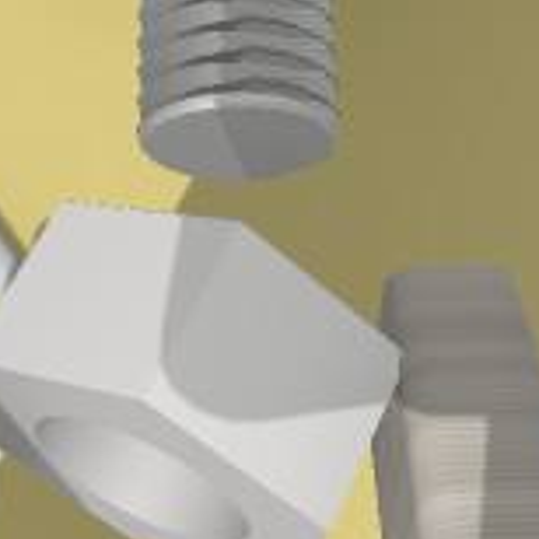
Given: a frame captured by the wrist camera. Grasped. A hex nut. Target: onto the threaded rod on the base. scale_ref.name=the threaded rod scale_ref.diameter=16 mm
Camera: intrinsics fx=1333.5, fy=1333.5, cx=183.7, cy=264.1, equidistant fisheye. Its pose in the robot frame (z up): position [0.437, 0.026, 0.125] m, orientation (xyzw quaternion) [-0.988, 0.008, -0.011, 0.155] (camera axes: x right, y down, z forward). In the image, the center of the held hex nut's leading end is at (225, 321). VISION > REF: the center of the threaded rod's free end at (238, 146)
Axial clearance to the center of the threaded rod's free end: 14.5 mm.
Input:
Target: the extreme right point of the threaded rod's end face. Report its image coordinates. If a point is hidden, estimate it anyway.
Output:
(332, 145)
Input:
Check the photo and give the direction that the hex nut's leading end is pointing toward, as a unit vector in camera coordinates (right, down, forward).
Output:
[0.44, -0.79, 0.44]
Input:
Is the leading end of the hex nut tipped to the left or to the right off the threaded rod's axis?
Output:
right
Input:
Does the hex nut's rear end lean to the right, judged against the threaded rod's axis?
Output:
no
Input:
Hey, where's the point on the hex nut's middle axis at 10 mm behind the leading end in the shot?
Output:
(164, 438)
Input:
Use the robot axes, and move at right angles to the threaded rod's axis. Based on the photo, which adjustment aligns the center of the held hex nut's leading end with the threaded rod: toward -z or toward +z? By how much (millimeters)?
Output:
-z, 2 mm
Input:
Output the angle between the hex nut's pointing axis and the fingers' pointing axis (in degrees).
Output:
30.8°
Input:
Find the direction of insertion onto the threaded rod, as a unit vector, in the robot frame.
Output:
[0.02, 1.00, 0.00]
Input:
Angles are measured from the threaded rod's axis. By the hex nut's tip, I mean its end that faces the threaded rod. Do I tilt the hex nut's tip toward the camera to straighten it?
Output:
Yes.
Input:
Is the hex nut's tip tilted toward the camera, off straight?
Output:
No.
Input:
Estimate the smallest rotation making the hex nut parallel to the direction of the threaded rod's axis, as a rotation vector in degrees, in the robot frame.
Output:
[10, 0, 26]
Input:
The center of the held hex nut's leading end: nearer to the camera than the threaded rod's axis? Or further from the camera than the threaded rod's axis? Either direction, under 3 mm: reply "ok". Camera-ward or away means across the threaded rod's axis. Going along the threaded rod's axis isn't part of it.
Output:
ok
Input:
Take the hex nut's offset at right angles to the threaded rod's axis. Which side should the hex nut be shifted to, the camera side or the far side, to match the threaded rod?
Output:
The far side, 2 mm.
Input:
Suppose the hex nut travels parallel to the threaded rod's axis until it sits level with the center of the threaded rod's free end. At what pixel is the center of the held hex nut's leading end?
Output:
(224, 134)
